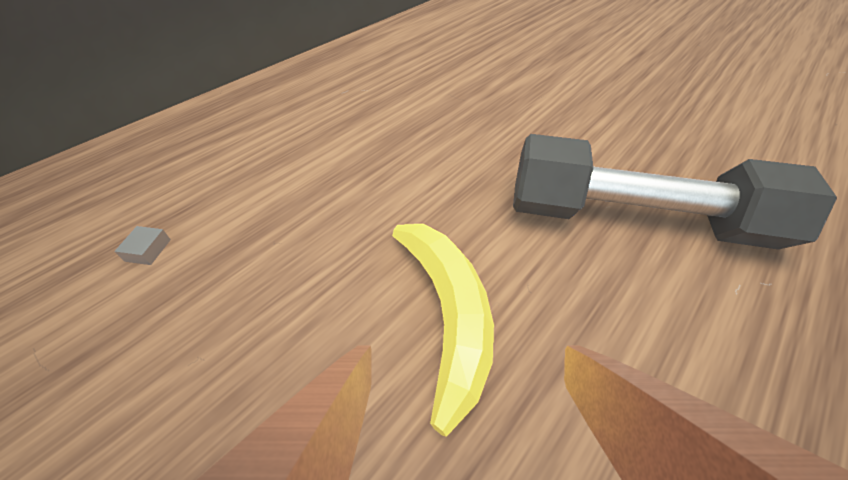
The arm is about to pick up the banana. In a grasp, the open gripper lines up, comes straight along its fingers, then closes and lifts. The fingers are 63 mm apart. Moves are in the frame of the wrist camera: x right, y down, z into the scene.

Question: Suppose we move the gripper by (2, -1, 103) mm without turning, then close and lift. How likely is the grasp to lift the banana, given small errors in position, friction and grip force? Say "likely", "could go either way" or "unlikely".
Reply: could go either way

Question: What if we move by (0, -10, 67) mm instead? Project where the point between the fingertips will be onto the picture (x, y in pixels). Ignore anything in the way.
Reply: (452, 302)

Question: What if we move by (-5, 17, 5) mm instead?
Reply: (451, 408)

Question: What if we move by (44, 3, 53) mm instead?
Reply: (549, 333)

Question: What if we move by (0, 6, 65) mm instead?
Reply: (452, 333)

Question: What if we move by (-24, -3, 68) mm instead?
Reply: (404, 314)

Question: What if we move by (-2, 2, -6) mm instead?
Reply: (463, 376)

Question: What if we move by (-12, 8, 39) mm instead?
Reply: (429, 352)
